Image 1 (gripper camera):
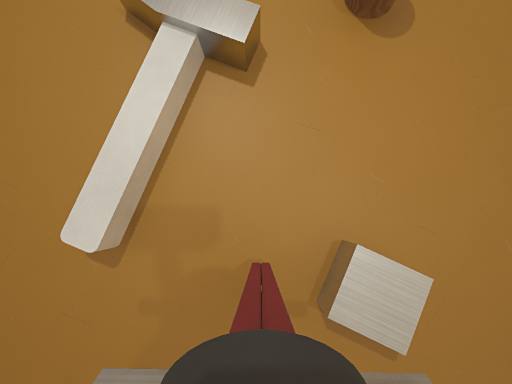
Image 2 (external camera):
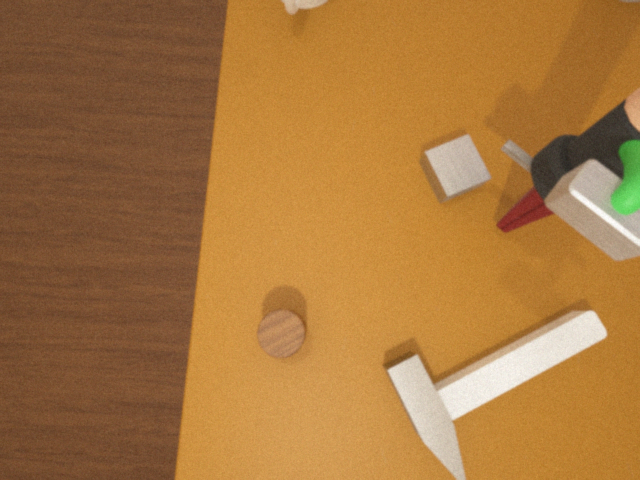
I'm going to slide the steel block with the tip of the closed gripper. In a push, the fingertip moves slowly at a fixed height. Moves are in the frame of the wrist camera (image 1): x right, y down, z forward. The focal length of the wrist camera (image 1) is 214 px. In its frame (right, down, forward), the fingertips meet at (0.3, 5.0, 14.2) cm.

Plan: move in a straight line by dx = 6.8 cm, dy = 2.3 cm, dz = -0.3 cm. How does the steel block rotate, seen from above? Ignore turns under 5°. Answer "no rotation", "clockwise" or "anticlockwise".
anticlockwise
